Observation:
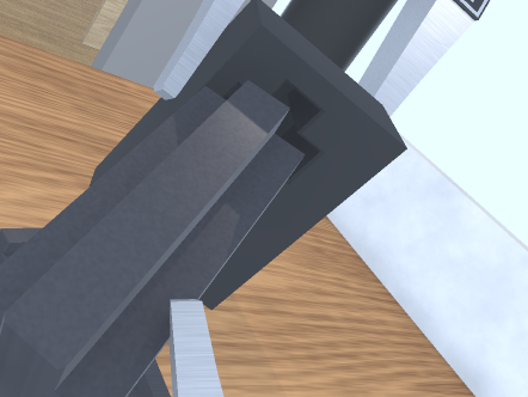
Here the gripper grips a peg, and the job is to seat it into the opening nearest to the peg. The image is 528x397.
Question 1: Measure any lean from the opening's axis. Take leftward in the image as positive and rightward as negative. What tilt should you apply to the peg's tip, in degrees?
28.3°
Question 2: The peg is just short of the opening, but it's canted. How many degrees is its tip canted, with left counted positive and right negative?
-28.3°
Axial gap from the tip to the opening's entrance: 12.9 mm
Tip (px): (245, 133)
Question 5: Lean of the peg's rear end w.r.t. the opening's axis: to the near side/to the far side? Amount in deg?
Far side, 1.4 degrees
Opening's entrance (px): (263, 135)
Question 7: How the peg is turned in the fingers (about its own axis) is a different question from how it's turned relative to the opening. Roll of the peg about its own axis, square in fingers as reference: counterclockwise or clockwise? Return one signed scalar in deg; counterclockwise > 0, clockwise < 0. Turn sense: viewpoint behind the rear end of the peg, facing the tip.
-19.5
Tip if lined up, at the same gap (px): (266, 154)
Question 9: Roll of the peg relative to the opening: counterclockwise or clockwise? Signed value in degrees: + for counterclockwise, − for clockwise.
16.5
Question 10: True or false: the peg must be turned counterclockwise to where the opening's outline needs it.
False
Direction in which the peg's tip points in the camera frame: [0.55, -0.45, 0.70]
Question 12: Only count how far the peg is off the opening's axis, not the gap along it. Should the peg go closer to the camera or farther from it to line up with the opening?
Farther
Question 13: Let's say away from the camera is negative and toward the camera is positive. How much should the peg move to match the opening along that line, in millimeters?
-8.0 mm
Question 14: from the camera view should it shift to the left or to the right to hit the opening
to the right
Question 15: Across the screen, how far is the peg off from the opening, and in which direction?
5.5 mm to the left
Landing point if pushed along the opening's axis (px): (244, 115)
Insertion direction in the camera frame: [0.10, -0.43, 0.90]
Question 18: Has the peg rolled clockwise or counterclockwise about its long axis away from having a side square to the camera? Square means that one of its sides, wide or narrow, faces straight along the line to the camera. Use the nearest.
Counterclockwise
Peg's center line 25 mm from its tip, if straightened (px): (249, 176)
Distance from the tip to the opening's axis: 9.7 mm
